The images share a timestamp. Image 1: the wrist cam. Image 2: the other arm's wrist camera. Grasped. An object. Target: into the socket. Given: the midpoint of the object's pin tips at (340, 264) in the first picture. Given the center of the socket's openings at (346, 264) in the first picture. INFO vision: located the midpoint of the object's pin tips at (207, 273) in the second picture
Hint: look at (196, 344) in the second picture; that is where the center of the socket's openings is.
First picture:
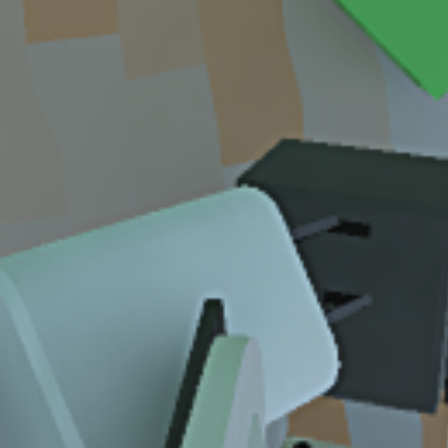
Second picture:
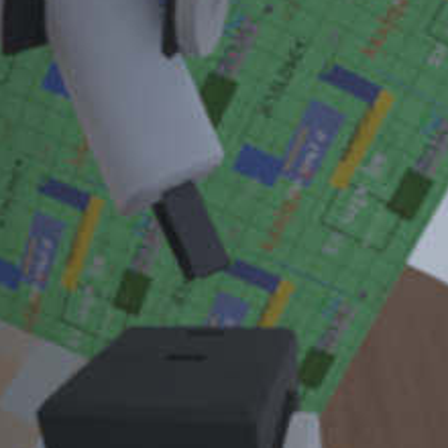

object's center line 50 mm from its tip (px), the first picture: (83, 373)
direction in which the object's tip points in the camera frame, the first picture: [0.55, -0.24, 0.80]
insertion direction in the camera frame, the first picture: [0.18, -0.35, 0.92]
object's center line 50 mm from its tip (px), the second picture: (105, 38)
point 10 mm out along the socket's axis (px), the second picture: (191, 292)
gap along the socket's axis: 12.1 mm
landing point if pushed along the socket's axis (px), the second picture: (212, 335)
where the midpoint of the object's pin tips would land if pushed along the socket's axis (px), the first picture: (358, 237)

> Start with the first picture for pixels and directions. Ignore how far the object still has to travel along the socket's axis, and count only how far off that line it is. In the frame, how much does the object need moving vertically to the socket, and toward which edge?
5.0 mm, toward the bottom edge

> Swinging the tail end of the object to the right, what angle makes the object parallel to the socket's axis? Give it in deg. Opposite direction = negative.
23

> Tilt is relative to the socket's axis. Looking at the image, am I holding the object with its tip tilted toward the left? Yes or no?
No

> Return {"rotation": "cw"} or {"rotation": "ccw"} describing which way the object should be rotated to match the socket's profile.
{"rotation": "cw"}

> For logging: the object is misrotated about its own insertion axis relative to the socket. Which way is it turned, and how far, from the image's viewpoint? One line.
counterclockwise 34 degrees

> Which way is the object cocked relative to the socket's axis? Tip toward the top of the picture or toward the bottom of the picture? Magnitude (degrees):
down, 4 degrees

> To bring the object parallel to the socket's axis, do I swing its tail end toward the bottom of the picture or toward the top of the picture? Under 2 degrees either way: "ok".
down

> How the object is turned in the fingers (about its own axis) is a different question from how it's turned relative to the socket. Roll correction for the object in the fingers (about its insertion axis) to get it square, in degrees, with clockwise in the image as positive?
29°

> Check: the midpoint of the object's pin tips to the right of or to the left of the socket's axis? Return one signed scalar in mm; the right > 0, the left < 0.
2.2

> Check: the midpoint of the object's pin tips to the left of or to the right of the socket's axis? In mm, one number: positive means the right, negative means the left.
2.2

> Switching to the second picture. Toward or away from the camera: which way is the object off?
Away from the camera

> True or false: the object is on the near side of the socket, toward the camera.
False
